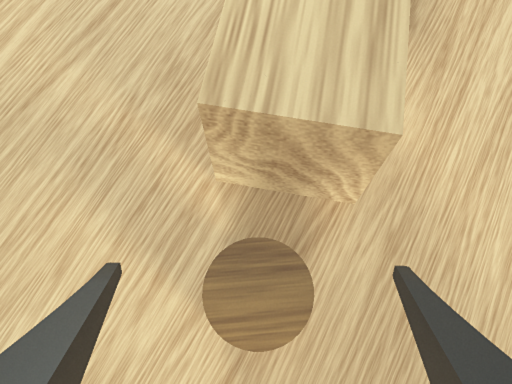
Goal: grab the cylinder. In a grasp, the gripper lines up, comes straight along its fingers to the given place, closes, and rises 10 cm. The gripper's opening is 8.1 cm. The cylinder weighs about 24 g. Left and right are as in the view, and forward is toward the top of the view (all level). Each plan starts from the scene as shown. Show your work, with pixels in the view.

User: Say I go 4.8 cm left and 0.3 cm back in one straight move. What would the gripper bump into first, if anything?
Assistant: Path of the gripper's tip: [257, 268] to [95, 278]
Height above the table: 4.8 cm to 4.8 cm
After 2.5 cm, a finger hits the cylinder at [310, 298].
Answer: The cylinder

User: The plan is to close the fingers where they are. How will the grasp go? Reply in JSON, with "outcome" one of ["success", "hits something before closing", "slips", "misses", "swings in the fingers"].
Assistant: Open fingertips: [121, 267] and [393, 270]
Their height above the table: 4.8 cm
Way in: clear.
The fingers overlap it by 1.4 cm from their tips.
Width at the pads: 3.0 cm
Once gripped, the pads press on it head-on.
Weight: about 24 g
Center of mass: [257, 301]
The pads can hold that.
Answer: {"outcome": "success"}

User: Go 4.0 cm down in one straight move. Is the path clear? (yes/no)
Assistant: Path of the gripper's tip: [257, 268] to [256, 286]
Height above the table: 4.8 cm to 0.8 cm
Nothing is in the way.
Answer: yes
